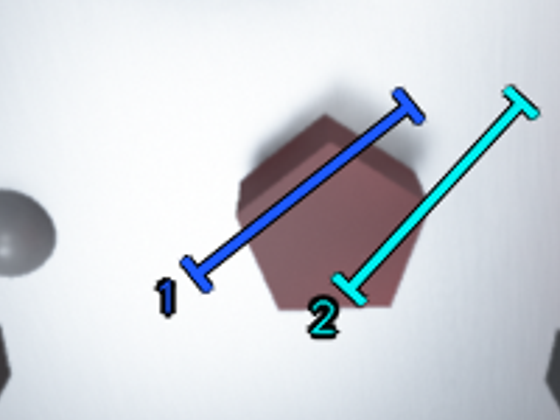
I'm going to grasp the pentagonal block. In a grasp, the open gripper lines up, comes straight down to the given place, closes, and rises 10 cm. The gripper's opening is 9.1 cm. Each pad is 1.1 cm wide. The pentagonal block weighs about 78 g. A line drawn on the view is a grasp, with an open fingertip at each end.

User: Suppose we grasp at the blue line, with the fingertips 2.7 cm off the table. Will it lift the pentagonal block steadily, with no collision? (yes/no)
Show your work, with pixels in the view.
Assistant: Open fingertips: (196, 274) and (408, 106)
Way in: clear.
The fingers overlap it by 0.5 cm from their tips.
Width at the pads: 4.8 cm
Once gripped, the pads press on it about 20° from head-on.
Weight: about 78 g
Center of mass: (329, 220), 1.8 cm horizontally from the middle of where it's gripped
The pads can hold that.
Answer: yes
